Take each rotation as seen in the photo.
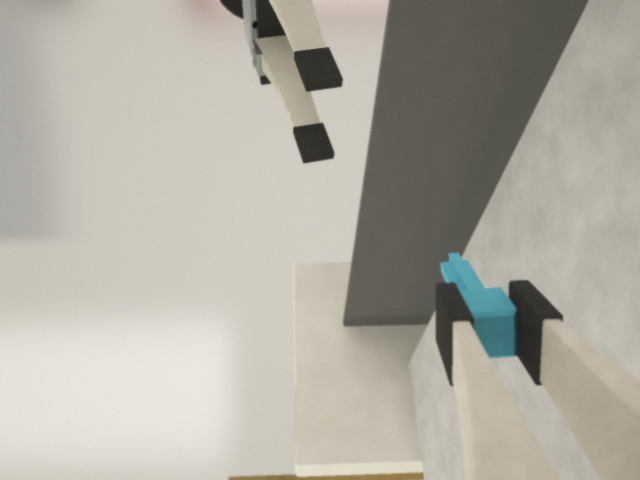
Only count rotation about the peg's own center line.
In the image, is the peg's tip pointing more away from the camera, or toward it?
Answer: away
